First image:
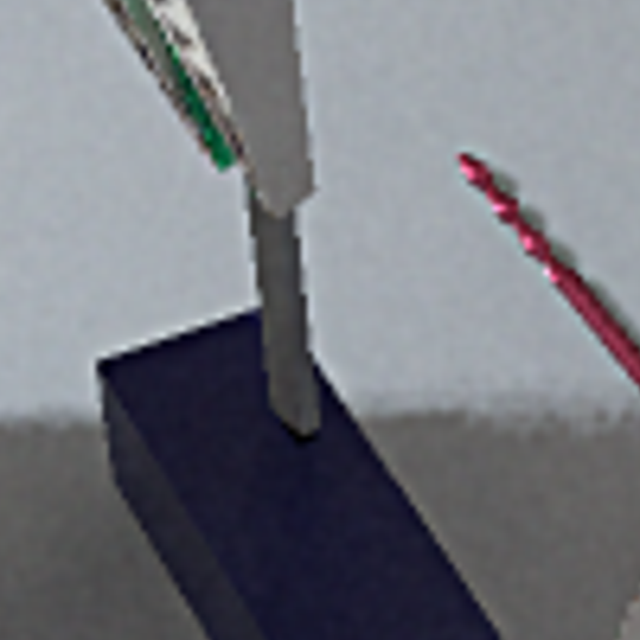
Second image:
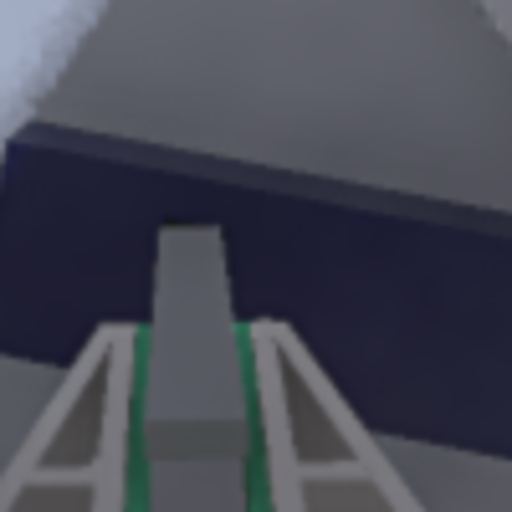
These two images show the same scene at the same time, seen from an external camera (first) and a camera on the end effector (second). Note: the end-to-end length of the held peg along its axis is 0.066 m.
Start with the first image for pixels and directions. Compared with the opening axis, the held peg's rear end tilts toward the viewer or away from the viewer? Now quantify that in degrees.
1.3 degrees toward
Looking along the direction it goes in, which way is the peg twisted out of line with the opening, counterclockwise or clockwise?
It's twisted 12.1° counterclockwise out of line.
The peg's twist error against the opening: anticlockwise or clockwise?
The twist error is anticlockwise.
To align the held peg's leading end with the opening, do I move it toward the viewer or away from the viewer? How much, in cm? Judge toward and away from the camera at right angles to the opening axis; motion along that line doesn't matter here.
0.01 cm toward
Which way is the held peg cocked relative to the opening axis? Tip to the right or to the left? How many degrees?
0.4 degrees left
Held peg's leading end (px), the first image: (295, 417)
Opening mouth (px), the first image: (297, 425)
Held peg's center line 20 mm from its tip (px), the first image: (282, 303)
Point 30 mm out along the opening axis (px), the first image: (275, 251)
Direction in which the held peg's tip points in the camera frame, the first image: [-0.02, 0.75, 0.66]
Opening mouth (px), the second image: (191, 236)
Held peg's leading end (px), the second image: (190, 238)
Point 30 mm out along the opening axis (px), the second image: (186, 298)
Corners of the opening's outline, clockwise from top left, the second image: (163, 217), (224, 229), (219, 254), (159, 242)
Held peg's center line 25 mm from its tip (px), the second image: (191, 290)
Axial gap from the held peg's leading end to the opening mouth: 0.14 cm
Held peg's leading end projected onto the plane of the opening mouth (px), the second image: (190, 236)
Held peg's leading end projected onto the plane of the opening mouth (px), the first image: (296, 425)
